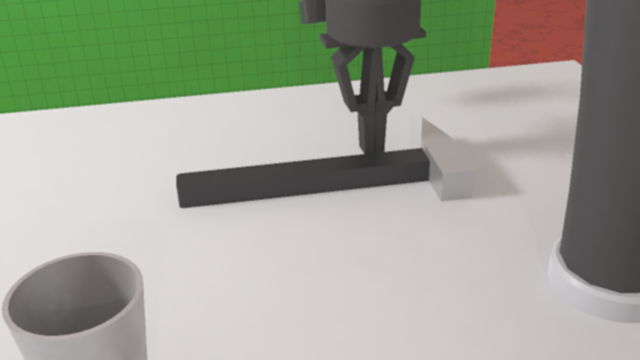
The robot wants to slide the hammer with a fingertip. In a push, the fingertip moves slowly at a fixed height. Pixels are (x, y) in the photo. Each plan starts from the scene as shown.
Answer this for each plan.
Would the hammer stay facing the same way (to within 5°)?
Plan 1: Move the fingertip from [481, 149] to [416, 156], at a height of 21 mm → Yes
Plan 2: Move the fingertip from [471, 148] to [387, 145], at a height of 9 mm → No
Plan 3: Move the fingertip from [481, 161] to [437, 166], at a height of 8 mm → Yes
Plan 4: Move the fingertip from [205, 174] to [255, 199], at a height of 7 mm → No
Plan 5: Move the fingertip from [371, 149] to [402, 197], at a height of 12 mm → No
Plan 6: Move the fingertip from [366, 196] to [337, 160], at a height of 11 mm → No
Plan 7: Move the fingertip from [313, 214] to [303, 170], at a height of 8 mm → No
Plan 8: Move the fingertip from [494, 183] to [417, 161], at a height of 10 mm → Yes
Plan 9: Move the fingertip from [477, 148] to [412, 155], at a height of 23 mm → Yes
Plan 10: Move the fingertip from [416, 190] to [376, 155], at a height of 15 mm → No
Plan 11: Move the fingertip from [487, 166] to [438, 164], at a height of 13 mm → Yes
